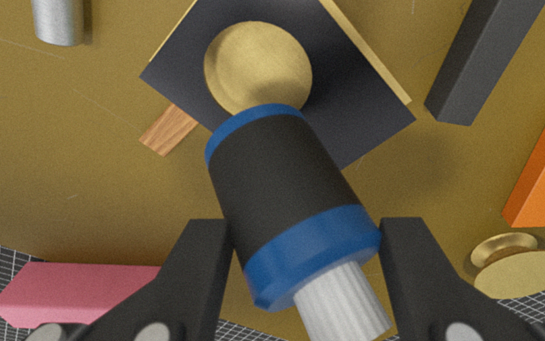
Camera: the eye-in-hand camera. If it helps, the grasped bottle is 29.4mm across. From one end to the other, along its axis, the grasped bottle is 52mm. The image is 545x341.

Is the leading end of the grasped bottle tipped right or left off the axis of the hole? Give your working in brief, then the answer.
Leading end at (255, 139)
30 mm back along its center line: (303, 236)
If it were straight, that would be at (235, 227)
The difference has a component of 72.4 px right
At about 4.77 px/mm, that's 72.4 / 4.77 = 15.2 mm
Its tail end leans asin(15.2 / 30) = 30° that way, so its leading end points left
=> Left
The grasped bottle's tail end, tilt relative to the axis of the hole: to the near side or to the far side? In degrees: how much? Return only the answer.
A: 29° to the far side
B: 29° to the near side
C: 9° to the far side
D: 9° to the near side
C
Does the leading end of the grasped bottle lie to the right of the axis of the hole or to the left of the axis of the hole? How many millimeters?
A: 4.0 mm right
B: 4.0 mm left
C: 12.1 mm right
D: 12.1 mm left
A
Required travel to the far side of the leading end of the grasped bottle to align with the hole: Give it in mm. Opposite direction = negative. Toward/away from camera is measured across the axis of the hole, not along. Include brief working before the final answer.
Leading end at (255, 139), hole at (257, 78)
Gap along the axis ≈ 18.2 mm
Pushed straight in, it lands at (262, 108)
Its miss has a component of 27.0 px to the far side
Scale that way ≈ 2.82 px/mm
Offset = 27.0 / 2.82 = 9.6 mm
=> -9.6
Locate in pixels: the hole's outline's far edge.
(246, 123)
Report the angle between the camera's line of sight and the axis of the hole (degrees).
24
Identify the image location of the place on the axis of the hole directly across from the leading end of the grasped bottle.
(249, 106)
